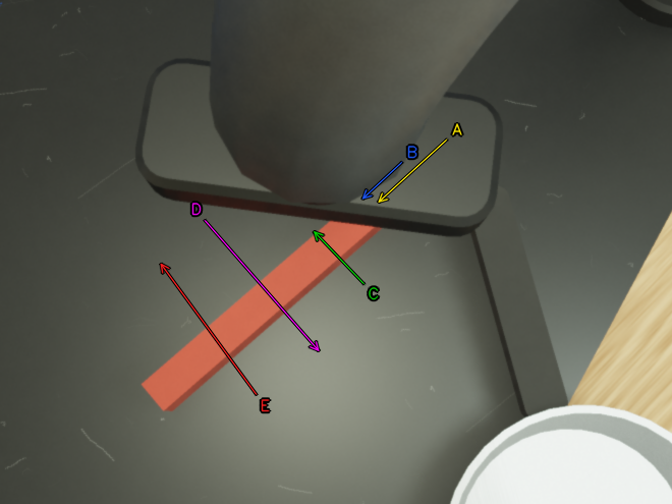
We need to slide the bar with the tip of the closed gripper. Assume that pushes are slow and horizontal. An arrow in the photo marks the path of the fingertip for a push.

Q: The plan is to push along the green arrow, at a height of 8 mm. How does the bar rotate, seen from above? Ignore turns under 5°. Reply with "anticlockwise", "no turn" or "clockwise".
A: anticlockwise
